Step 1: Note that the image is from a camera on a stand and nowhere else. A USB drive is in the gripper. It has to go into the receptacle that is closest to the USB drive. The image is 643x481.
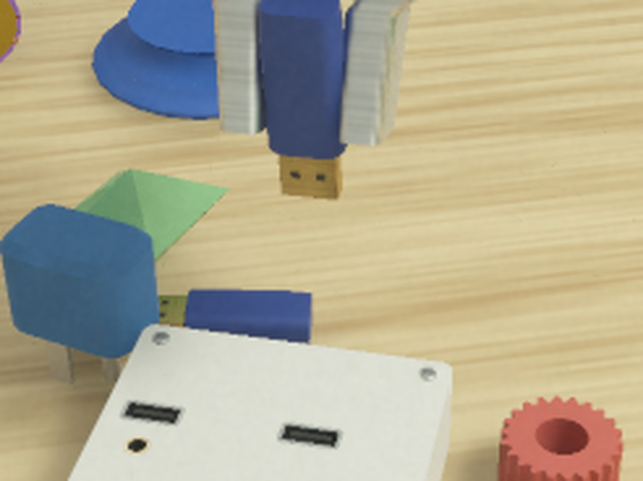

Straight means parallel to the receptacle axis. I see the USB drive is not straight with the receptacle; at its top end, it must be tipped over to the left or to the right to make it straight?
It must be tipped to the right.

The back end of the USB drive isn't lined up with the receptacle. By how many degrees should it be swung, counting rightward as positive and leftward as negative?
+2°

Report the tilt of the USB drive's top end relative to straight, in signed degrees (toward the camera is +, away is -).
+4°

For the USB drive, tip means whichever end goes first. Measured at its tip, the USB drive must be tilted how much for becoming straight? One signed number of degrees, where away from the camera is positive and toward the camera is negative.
-4°

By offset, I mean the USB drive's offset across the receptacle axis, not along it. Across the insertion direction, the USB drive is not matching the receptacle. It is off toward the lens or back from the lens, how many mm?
Back from the lens, 7.0 mm.

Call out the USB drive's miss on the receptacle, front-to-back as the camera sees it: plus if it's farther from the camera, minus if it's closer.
+7.0 mm

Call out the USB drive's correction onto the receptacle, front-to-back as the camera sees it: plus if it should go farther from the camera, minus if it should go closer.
-7.0 mm

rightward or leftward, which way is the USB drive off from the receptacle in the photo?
rightward

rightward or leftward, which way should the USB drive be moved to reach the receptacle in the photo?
leftward

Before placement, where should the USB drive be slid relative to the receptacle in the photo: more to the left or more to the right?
It should be slid more to the left.
